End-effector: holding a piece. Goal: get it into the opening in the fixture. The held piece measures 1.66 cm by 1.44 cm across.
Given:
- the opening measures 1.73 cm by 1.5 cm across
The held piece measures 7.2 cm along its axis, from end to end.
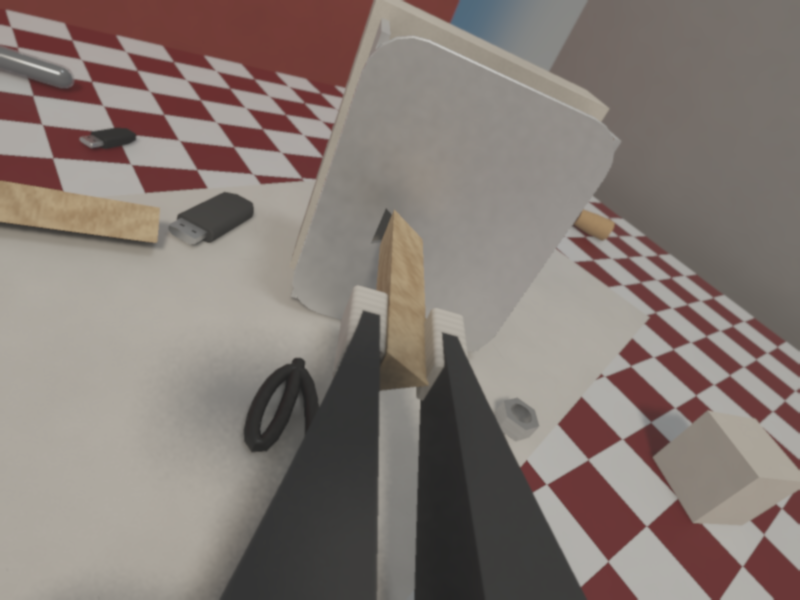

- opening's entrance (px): [389, 230]
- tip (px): [398, 231]
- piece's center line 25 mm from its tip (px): [397, 271]
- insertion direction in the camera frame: [-0.04, -0.61, 0.79]
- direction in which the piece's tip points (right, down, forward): [0.01, -0.65, 0.76]
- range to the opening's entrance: 19.9 cm
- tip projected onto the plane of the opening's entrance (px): [398, 217]
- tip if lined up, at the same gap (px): [390, 245]
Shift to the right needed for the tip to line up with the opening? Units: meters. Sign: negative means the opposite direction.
-0.004
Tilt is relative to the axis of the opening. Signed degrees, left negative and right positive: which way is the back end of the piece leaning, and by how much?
-3°
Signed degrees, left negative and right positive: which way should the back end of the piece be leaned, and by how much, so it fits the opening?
+3°
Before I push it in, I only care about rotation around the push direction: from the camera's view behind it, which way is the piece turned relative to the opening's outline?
Counterclockwise
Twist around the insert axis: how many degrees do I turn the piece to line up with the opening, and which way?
3°, clockwise
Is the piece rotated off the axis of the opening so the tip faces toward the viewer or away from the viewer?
toward
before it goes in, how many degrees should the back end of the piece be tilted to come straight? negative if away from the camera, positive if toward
+2°
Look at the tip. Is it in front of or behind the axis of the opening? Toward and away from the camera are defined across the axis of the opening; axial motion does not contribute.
in front
